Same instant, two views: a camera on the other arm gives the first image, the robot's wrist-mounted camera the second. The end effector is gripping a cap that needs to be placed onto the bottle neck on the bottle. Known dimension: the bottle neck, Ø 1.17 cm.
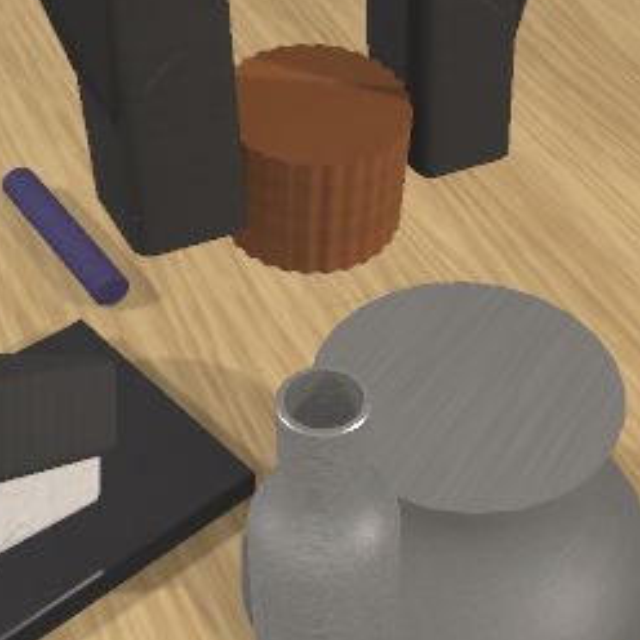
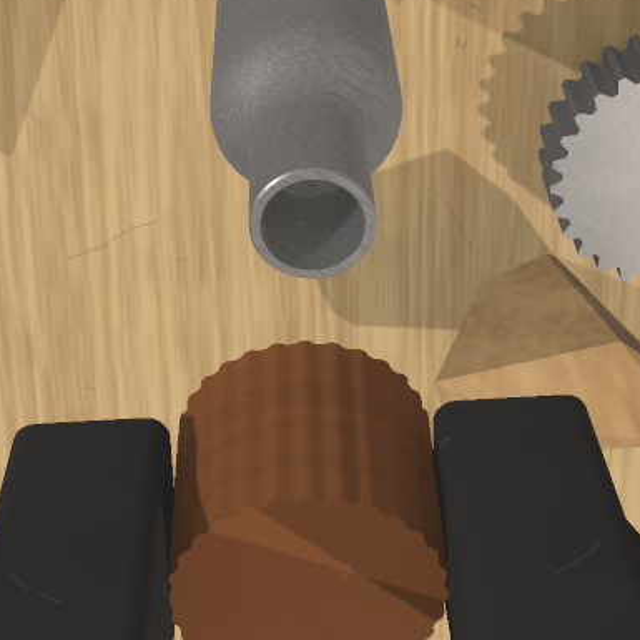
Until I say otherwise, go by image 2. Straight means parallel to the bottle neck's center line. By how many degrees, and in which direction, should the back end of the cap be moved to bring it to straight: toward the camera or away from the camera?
7°, toward the camera
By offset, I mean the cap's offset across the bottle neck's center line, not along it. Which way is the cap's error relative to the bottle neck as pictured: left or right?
Left
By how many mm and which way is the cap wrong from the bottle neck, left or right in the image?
1.5 mm left
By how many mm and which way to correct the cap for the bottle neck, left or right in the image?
1.5 mm right
